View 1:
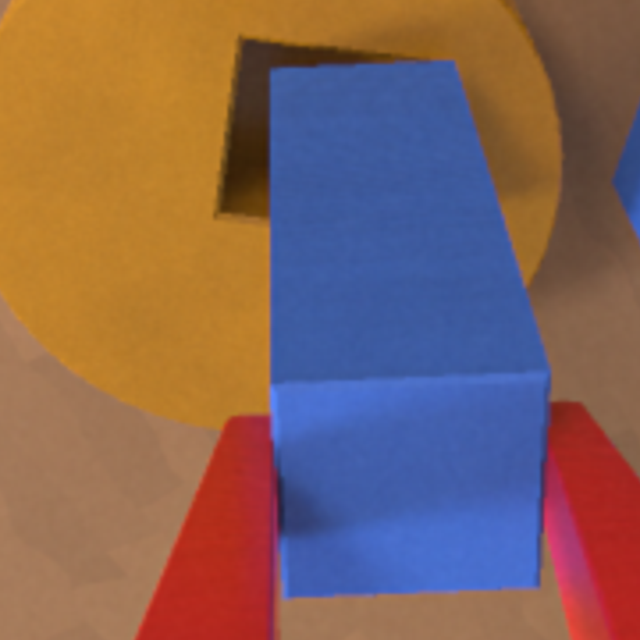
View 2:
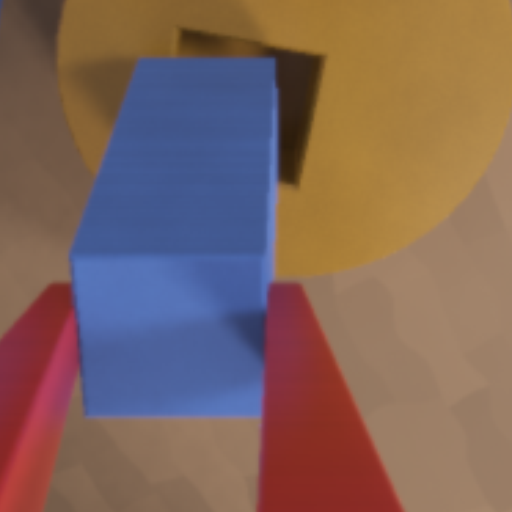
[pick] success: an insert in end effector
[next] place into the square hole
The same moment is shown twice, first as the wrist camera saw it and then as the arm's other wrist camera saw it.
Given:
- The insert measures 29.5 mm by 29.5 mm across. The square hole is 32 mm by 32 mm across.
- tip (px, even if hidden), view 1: (363, 147)
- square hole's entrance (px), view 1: (325, 142)
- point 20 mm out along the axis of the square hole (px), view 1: (330, 195)
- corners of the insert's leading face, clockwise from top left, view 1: (274, 71), (449, 63), (447, 218), (282, 226)
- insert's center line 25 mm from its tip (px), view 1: (373, 215)
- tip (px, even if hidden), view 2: (209, 120)
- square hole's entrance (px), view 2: (238, 111)
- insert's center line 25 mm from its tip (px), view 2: (201, 165)
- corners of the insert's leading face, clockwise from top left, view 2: (143, 59), (272, 59), (273, 177), (150, 177)
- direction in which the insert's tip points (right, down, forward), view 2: [0.00, -0.45, 0.89]
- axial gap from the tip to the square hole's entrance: 4 mm
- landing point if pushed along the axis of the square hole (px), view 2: (210, 114)
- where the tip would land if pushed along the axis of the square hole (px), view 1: (362, 137)

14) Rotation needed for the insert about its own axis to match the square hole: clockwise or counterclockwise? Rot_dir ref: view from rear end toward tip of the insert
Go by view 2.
clockwise

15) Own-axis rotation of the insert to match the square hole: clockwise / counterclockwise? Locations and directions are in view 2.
clockwise

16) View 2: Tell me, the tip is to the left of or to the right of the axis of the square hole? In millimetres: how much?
6 mm left

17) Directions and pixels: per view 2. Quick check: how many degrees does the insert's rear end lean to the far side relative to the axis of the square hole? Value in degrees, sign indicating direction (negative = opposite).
0
